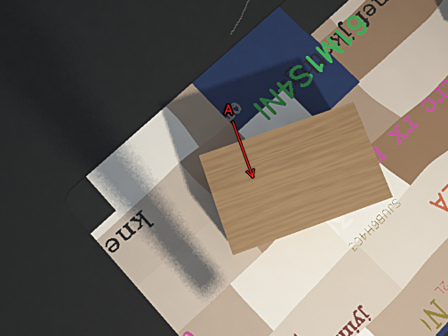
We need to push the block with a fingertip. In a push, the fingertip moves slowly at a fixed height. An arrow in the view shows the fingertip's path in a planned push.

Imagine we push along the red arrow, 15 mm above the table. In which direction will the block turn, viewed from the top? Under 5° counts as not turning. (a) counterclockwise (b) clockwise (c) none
a
